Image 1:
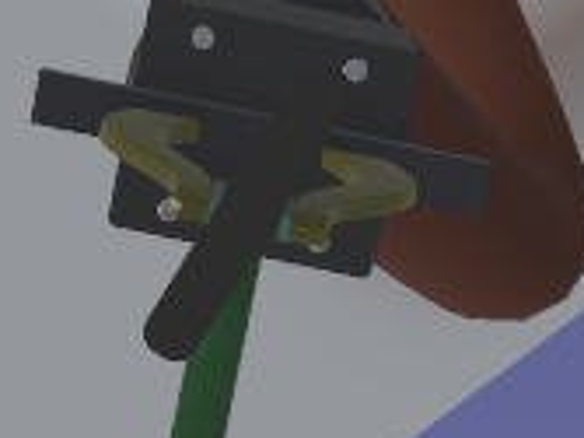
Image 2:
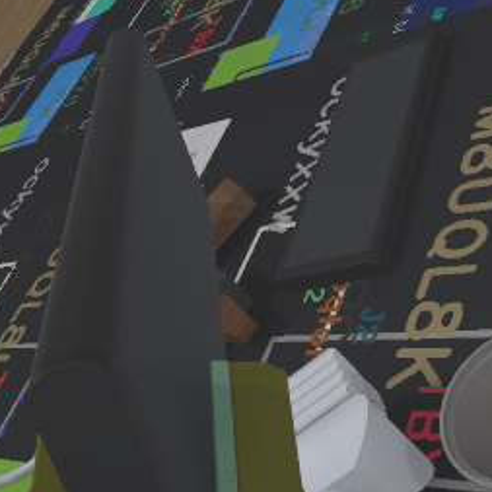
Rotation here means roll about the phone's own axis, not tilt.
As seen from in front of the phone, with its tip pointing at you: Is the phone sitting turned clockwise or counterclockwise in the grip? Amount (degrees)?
20° clockwise

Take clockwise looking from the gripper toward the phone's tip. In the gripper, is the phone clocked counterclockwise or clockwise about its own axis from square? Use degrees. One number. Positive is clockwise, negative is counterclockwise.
-20

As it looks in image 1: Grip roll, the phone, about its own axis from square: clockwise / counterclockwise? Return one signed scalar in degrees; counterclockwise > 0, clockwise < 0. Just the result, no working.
-20

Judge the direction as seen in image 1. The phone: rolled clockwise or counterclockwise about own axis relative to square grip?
clockwise
